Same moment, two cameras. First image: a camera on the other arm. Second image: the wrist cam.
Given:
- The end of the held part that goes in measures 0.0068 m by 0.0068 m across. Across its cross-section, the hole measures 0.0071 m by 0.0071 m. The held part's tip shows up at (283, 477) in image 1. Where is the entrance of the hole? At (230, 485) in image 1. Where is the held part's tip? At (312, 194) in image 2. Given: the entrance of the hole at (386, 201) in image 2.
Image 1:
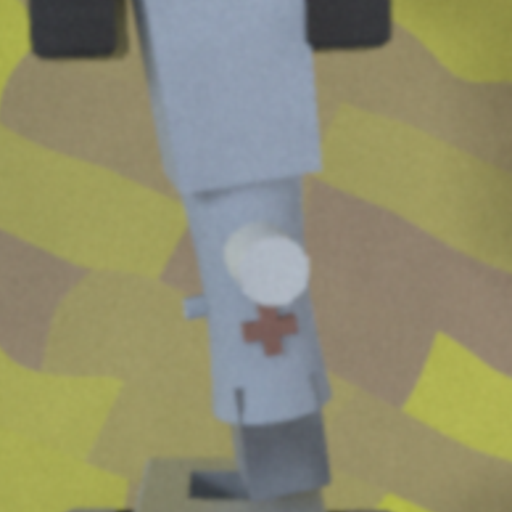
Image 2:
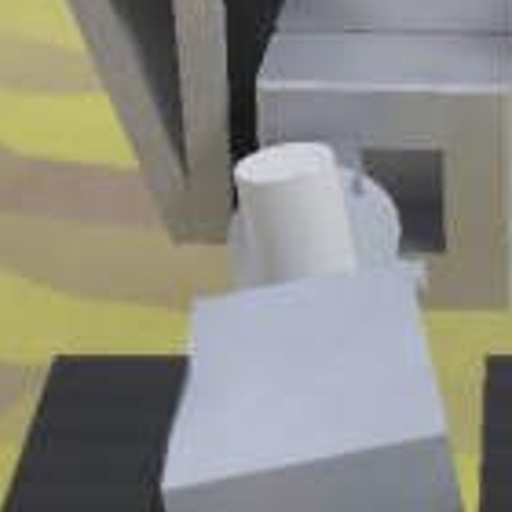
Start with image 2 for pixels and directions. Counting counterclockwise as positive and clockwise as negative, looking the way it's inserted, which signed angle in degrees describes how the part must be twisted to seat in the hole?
-10°
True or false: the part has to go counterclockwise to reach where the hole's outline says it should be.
False.
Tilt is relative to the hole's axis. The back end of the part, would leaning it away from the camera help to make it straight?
Yes
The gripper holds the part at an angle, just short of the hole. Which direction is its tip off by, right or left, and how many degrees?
Left, 7 degrees
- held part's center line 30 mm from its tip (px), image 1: (232, 125)
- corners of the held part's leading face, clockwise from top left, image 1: (237, 470), (312, 454), (332, 485), (251, 503)
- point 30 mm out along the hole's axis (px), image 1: (233, 129)
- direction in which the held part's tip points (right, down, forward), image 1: [0.14, 0.96, 0.23]
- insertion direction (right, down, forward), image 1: [-0.01, 0.99, 0.12]
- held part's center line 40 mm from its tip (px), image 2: (328, 499)
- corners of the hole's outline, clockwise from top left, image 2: (327, 147), (443, 149), (445, 253), (331, 251)
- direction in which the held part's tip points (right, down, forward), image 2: [-0.11, -0.31, 0.95]
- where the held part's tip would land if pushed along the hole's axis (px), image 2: (314, 188)
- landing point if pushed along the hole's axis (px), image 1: (283, 488)
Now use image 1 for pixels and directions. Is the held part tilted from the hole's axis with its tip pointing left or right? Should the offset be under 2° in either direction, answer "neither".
right
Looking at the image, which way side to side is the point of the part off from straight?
Right
